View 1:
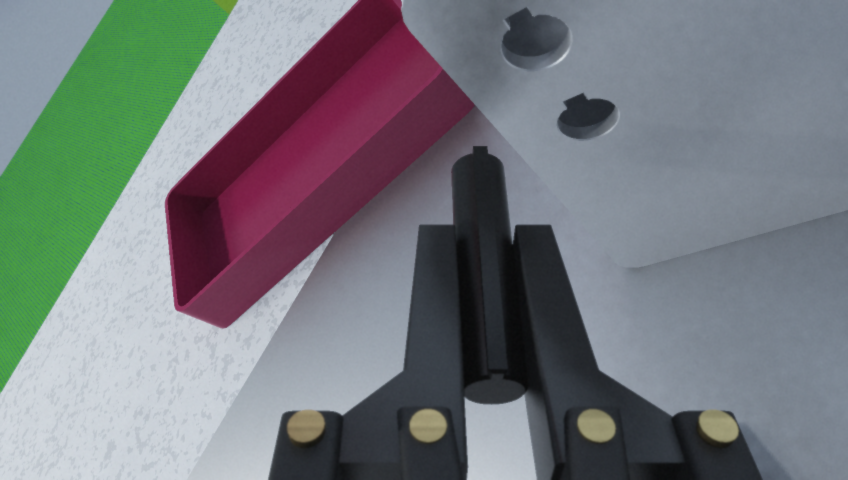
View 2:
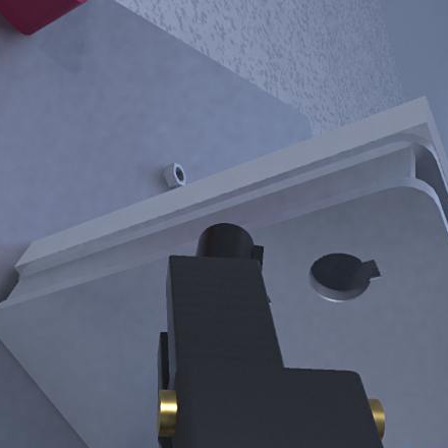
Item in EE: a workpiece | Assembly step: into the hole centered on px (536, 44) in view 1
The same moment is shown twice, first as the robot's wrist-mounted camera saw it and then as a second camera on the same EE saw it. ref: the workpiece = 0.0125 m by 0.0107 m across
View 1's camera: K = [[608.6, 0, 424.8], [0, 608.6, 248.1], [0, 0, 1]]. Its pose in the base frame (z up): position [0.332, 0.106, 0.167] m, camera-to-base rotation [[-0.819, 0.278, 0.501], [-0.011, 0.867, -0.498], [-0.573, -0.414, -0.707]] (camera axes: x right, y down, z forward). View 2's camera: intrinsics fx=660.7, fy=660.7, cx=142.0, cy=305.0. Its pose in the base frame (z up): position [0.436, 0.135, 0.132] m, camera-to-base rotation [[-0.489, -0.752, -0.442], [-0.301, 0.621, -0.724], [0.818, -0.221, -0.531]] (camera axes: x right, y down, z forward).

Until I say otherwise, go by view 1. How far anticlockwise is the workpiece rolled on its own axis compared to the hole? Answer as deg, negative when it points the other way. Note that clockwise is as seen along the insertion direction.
-35

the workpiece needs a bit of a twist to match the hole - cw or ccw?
ccw

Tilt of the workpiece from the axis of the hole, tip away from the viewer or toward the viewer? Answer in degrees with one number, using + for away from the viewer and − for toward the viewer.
+6

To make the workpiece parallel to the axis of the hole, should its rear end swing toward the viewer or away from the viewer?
away

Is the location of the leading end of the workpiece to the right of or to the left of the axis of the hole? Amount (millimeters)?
left, 13 mm

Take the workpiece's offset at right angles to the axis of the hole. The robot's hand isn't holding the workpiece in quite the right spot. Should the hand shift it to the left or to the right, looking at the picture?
It should shift it to the right.

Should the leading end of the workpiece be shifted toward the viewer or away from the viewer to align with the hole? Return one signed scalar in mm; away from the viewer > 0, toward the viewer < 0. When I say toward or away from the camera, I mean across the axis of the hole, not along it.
-21

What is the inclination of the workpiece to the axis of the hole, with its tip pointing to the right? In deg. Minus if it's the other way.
-1
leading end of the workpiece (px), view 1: x=477, y=169
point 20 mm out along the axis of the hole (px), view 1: x=547, y=130
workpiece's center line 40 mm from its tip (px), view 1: x=490, y=346
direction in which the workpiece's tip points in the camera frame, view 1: [0.00, -0.80, 0.60]
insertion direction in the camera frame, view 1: [0.00, -0.86, 0.51]
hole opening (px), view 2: x=339, y=278
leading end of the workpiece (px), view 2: x=226, y=244
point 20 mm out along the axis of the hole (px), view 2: x=330, y=343
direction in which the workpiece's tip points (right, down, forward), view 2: [0.18, -0.66, 0.73]
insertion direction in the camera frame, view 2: [0.29, -0.63, 0.72]
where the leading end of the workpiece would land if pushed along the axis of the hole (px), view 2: x=236, y=216
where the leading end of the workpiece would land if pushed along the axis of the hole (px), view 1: x=475, y=132

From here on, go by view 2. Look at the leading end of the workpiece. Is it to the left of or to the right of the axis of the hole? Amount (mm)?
left, 23 mm

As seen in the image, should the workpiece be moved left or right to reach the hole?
Right
